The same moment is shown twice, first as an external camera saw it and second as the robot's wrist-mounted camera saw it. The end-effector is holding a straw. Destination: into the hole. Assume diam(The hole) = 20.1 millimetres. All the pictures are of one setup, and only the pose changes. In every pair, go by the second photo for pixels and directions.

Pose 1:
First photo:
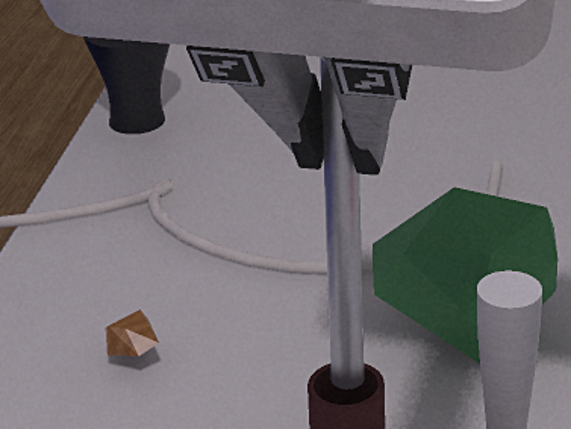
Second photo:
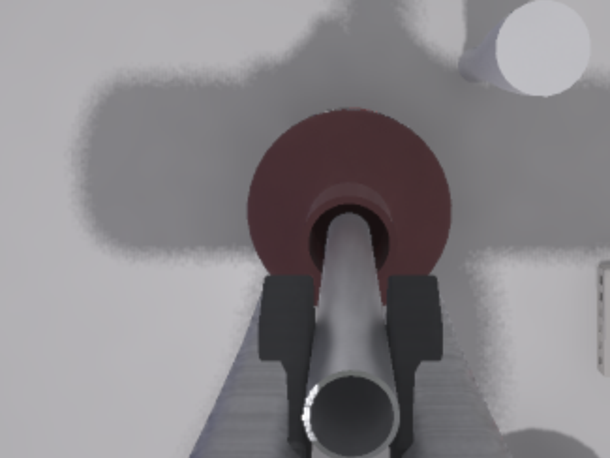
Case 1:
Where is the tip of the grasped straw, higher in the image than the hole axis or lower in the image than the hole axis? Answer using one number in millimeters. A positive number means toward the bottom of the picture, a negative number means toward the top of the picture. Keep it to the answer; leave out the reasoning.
-3
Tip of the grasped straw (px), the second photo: [348, 233]

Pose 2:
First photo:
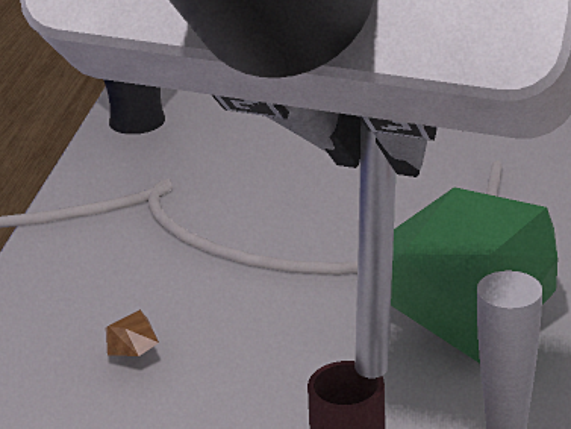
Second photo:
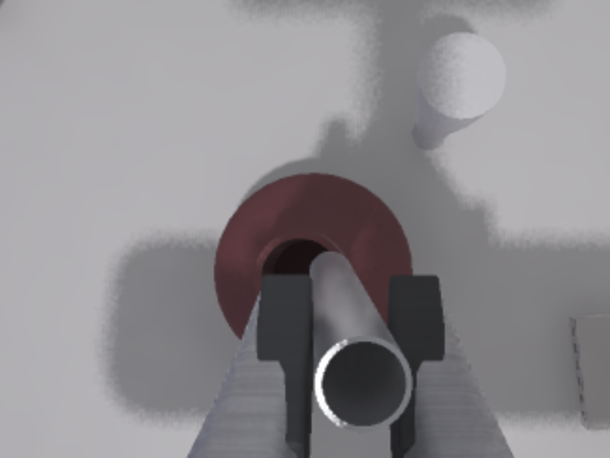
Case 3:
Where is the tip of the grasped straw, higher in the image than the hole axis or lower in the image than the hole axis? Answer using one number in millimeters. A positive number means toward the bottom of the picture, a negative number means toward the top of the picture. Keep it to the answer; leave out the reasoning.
-2
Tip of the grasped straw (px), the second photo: [330, 272]

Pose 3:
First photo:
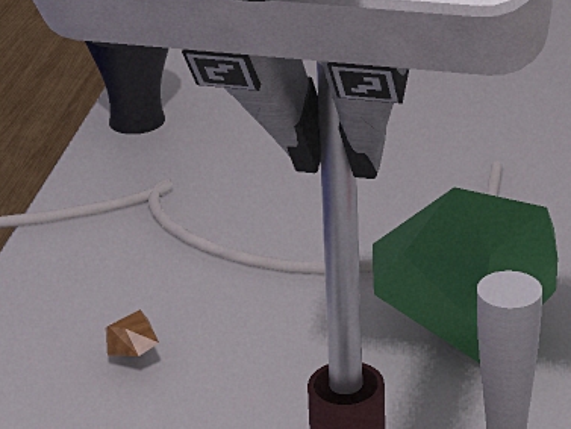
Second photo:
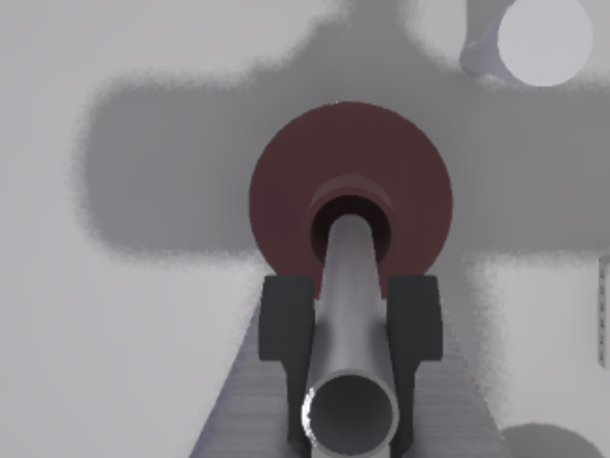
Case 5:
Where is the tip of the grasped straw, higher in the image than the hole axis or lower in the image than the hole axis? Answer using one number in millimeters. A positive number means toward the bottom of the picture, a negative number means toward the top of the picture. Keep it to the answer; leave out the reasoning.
0
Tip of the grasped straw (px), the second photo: [350, 235]

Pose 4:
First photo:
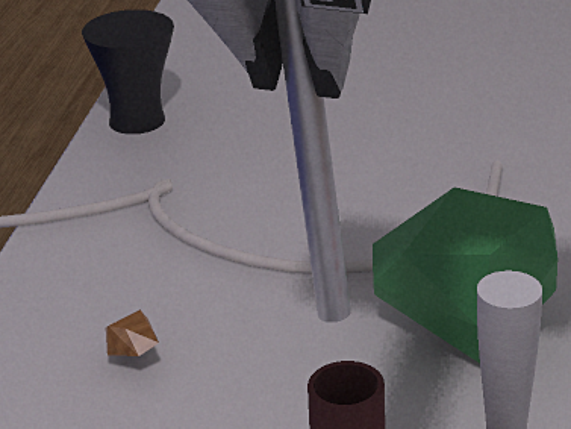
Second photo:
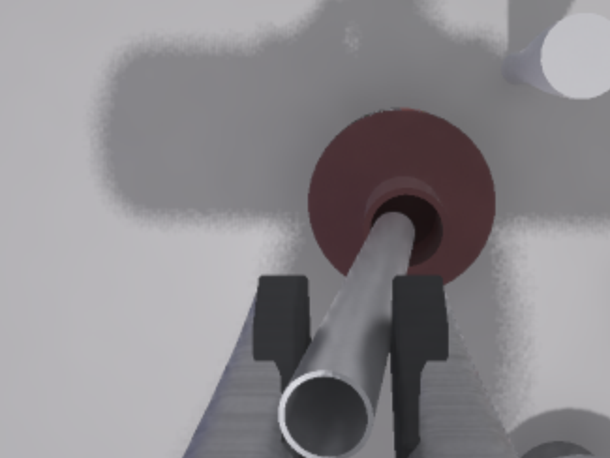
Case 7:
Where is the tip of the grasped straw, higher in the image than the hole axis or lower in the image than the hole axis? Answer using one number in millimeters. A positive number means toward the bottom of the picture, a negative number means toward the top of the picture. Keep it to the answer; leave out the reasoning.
-4
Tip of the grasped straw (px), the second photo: [393, 232]
